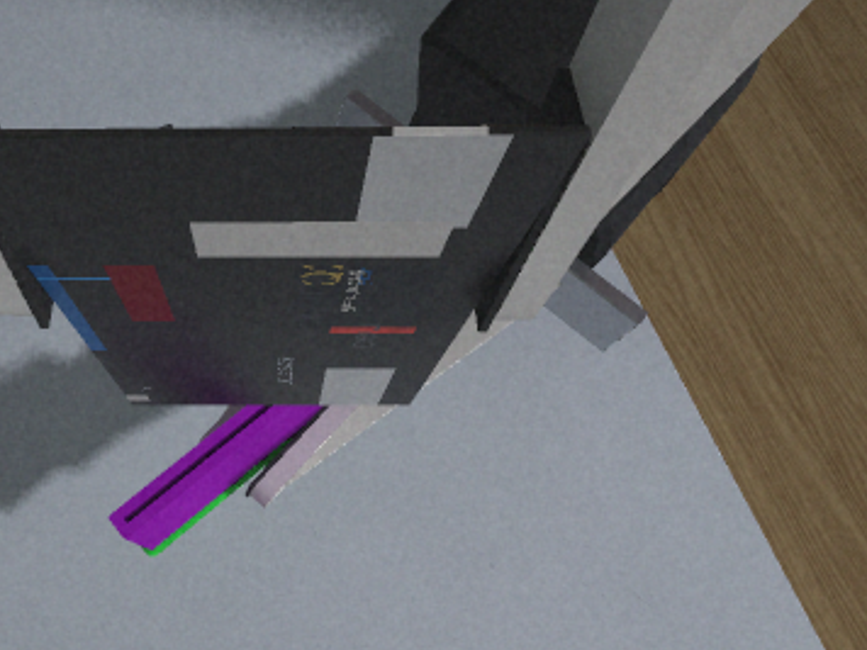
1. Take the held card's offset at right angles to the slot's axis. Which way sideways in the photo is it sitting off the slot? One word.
right
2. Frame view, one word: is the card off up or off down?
up
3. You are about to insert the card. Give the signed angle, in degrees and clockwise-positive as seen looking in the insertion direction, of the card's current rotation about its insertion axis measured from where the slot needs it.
+40°
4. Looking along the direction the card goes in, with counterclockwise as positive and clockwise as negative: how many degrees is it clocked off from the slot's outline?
-40°
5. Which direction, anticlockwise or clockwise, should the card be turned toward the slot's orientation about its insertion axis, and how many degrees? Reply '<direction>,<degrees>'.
anticlockwise,40
